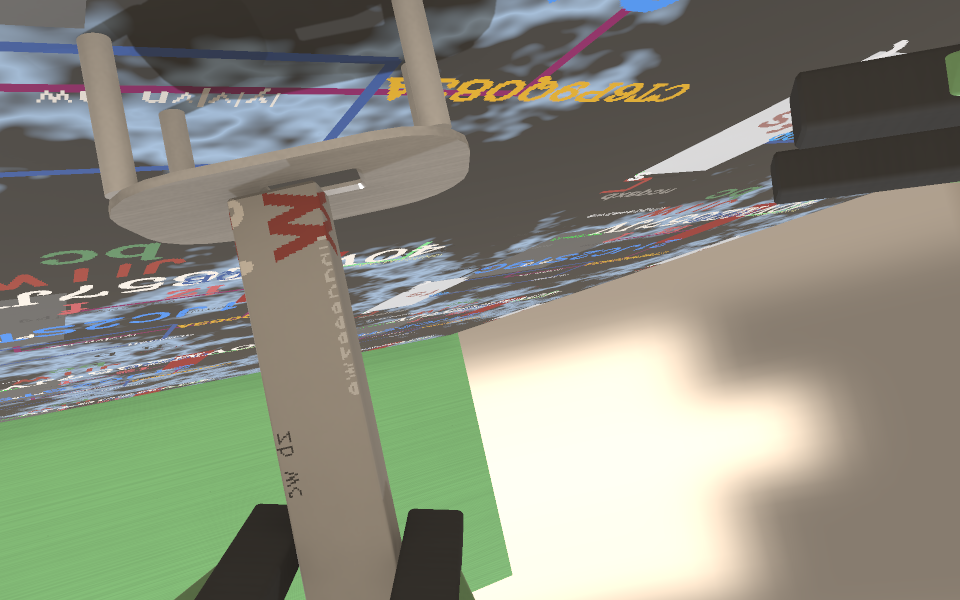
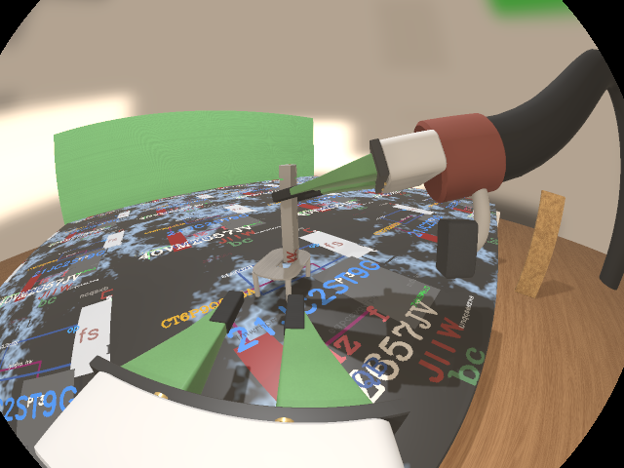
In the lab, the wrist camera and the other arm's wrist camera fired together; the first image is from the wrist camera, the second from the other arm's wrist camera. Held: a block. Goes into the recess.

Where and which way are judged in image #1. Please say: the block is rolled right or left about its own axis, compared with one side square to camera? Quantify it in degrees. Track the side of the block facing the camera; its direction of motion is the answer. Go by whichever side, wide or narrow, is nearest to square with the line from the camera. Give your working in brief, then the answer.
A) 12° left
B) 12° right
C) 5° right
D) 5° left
Across its tip, its midline runs from (239,205) to (318,187)
Square to the camera, that would run from (237,202) to (319,189)
So it's rolled about 12° left
So: A
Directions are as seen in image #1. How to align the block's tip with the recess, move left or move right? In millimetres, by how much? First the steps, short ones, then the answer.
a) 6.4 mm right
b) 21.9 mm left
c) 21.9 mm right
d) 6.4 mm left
Tip at (278,196), recess at (315,187)
Gap along the axis ≈ 1.3 mm
Pushed straight in, it lands at (277,189)
Its miss has a component of 38.0 px left
Scale that way ≈ 5.9 px/mm
Offset = 38.0 / 5.9 = 6.4 mm
So: a
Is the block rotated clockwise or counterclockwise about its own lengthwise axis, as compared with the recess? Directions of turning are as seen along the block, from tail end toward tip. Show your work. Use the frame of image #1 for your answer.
Across its tip, its midline runs from (239,205) to (318,187)
Matched to the recess, that would run from (238,204) to (318,187)
So it's rolled about 2° counterclockwise
So: counterclockwise
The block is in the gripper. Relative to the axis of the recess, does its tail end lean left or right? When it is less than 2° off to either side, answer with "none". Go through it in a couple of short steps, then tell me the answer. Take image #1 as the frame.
Tip at (278,196)
50 mm back along its center line: (339,487)
If it were straight, that would be at (339,487)
The difference has a component of 0.0 px left
At about 6.28 px/mm, that's 0.0 / 6.28 = 0.0 mm
Its tail end leans asin(0.0 / 50) = 0° that way
So: none
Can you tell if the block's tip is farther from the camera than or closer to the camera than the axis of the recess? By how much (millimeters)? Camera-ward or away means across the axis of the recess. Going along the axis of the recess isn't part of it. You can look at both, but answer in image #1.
closer, 2.9 mm
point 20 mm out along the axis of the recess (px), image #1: (339,297)
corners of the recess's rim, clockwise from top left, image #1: (263,188), (355,169), (363,186), (279,204)
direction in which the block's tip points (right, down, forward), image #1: [-0.22, -0.97, 0.09]
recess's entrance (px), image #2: (285,263)
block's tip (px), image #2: (291,259)
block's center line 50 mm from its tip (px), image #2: (289,207)
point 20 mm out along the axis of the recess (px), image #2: (284,243)
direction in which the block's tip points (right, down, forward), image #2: [0.02, 0.94, 0.34]
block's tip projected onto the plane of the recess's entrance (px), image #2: (291,261)
